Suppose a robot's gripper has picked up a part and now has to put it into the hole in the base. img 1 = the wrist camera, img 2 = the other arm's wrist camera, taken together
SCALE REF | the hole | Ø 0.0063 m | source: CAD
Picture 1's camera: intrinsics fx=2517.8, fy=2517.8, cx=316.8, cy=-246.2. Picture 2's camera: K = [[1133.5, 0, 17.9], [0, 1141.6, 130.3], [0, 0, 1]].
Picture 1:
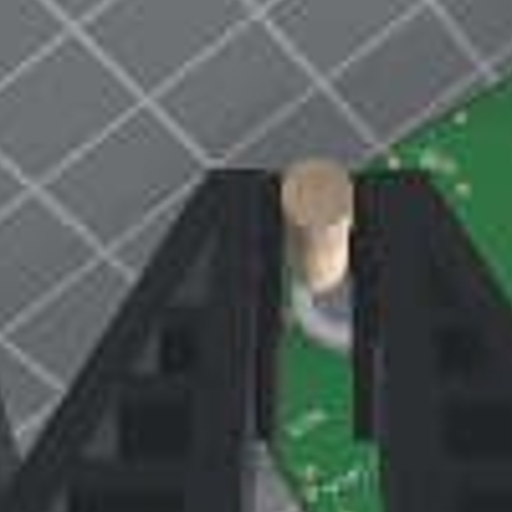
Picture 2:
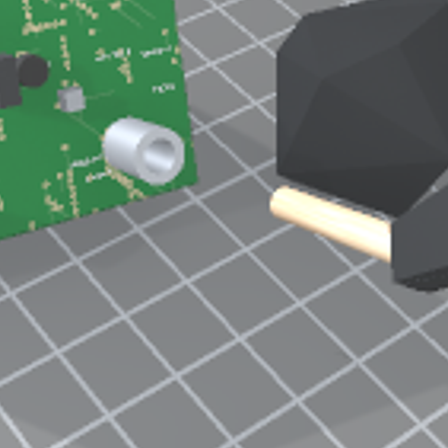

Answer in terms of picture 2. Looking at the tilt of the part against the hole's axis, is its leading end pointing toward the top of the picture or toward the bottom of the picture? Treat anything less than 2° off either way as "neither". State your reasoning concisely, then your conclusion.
Leading end at [284, 203]
20 mm back along its center line: [369, 235]
If it were straight, that would be at [369, 235]
The difference has a component of 0.0 px toward the top of the picture
At about 7.54 px/mm, that's 0.0 / 7.54 = 0.0 mm
Its tail end leans asin(0.0 / 20) = 0° that way
Final answer: neither
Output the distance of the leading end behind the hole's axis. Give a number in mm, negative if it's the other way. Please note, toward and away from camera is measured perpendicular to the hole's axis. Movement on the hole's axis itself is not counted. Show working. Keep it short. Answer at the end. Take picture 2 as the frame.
Leading end at [284, 203], hole at [159, 156]
Gap along the axis ≈ 35.1 mm
Pushed straight in, it lands at [171, 160]
Its miss has a component of 12.7 px away from the viewer
Scale that way ≈ 4.91 px/mm
Offset = 12.7 / 4.91 = 2.6 mm
Final answer: 2.6
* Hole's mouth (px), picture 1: [342, 293]
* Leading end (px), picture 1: [317, 263]
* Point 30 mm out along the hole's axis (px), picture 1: [345, 268]
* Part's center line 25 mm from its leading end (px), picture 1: [317, 236]
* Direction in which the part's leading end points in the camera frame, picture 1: [0.00, 0.28, 0.96]
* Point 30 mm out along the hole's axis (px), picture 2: [252, 191]
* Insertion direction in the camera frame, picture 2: [-0.36, -0.16, 0.92]
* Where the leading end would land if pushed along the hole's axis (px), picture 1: [317, 292]
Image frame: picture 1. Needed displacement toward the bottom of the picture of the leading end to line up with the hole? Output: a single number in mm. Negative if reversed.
0.1
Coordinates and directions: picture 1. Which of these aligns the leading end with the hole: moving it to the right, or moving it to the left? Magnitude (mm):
2.6 mm right
